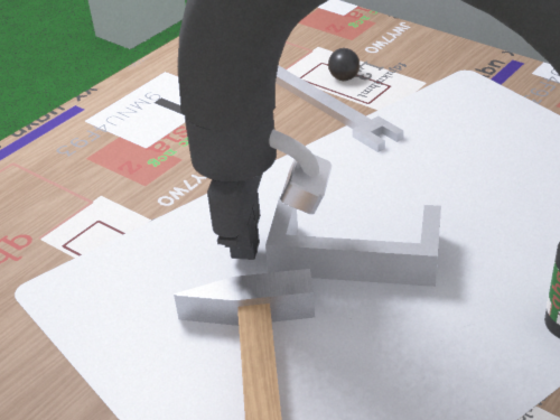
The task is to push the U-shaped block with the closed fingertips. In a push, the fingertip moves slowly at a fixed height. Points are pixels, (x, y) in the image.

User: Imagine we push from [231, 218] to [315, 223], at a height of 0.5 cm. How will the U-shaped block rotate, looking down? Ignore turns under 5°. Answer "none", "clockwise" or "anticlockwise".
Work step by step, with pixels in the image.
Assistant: In the image, it goes mostly right.
The center of mass is at [353, 249]. Projected to the push's height, it's at [354, 259].
The push's line passes above the center of mass.
Pushing right, above the center of mass, turns it clockwise.
Answer: clockwise
